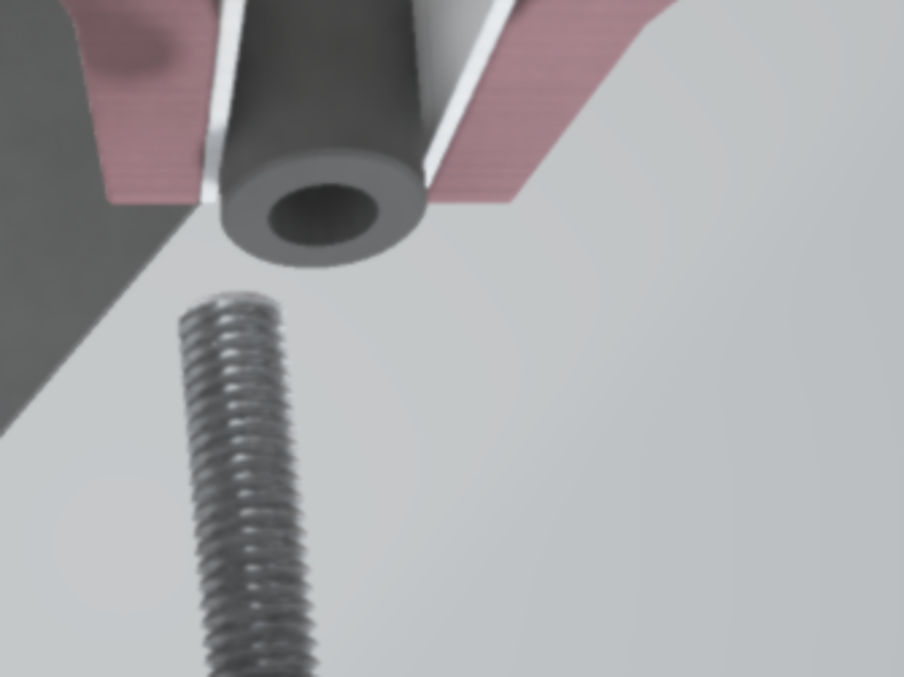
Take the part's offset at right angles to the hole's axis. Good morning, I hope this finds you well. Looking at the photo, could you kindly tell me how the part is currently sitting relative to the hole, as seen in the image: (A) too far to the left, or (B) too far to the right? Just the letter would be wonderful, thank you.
A
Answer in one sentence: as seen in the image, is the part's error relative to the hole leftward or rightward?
Its error is leftward.
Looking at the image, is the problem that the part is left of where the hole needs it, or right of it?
It's left of it.
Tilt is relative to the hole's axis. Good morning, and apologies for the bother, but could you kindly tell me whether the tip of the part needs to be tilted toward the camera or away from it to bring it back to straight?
Away
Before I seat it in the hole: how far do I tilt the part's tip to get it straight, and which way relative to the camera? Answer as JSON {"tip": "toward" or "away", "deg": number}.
{"tip": "away", "deg": 4}
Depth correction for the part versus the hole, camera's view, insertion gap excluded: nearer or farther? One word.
farther
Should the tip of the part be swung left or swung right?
It should be swung right.
